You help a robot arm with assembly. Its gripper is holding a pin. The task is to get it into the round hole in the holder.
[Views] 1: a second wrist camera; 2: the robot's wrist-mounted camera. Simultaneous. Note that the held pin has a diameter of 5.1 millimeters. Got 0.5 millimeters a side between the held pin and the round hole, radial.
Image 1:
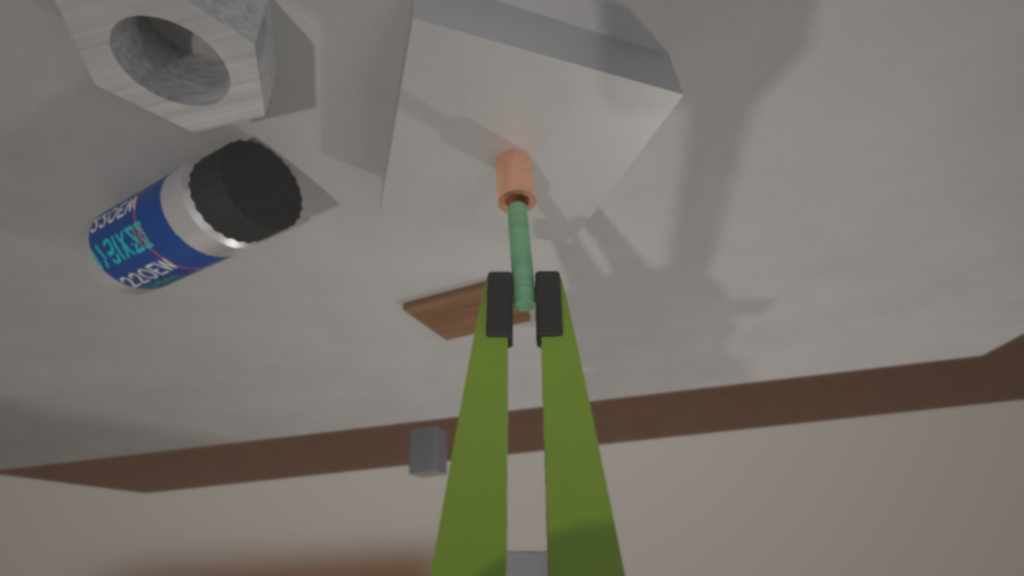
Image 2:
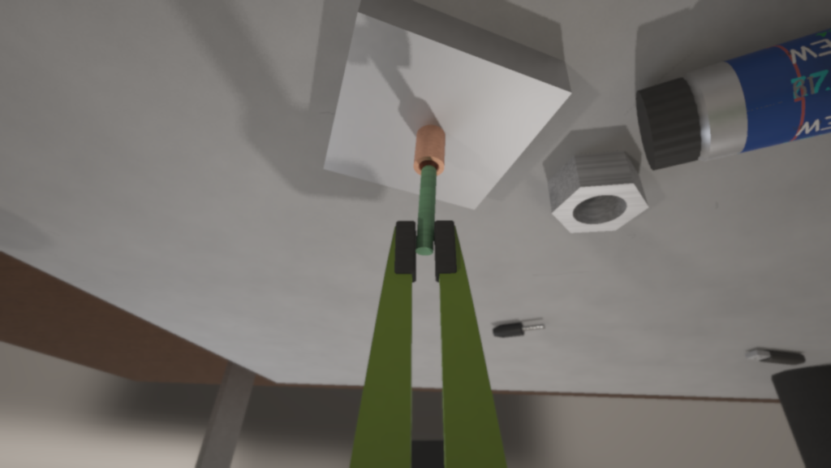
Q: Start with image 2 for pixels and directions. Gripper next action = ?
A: Swing the pin's tail end 2.2° toward the camera, pivoting on its leading end. Then slide it straight in.
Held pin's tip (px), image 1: x=516, y=203
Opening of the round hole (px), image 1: x=517, y=202
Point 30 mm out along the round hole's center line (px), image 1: x=526, y=305
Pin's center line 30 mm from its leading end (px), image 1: x=525, y=303
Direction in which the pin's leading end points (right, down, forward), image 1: [-0.06, -0.85, 0.52]
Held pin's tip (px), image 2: x=429, y=167
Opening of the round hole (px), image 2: x=428, y=167
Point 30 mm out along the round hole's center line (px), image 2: x=423, y=247
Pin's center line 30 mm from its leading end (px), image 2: x=424, y=249
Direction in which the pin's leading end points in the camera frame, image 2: [0.06, -0.87, 0.50]
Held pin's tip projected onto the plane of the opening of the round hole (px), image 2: x=429, y=166
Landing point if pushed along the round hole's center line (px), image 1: x=516, y=202
